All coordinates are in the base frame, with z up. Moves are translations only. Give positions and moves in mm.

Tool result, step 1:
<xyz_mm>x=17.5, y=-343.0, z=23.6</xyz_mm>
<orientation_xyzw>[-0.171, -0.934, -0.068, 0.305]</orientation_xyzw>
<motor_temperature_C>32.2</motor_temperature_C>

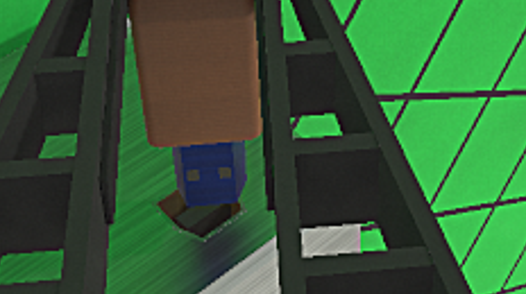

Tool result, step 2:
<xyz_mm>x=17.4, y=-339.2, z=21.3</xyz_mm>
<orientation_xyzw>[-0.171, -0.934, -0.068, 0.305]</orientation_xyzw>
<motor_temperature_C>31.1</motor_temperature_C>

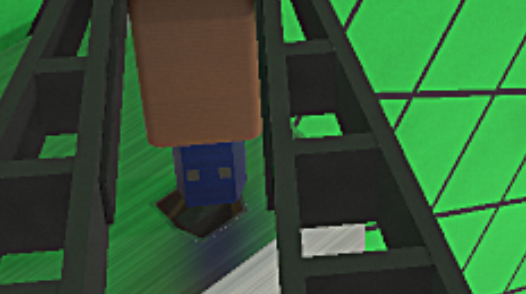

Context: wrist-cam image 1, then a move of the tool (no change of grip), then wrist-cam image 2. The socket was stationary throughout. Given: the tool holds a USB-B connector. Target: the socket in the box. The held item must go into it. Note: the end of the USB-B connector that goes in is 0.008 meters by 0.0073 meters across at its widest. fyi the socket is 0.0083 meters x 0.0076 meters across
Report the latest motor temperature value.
31.1 C
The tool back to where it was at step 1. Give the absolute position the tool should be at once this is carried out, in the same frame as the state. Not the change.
x=17.5, y=-343.0, z=23.6
